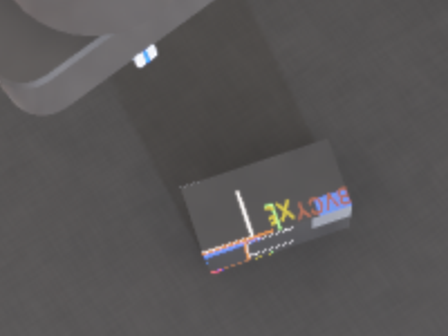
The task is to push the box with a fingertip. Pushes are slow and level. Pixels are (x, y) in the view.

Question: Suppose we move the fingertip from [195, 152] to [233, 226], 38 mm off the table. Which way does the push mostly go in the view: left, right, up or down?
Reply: down

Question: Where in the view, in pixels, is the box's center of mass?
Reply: [267, 208]

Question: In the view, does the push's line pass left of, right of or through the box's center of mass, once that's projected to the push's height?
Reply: Left of it

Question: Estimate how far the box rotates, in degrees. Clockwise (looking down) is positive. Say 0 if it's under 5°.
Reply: -36
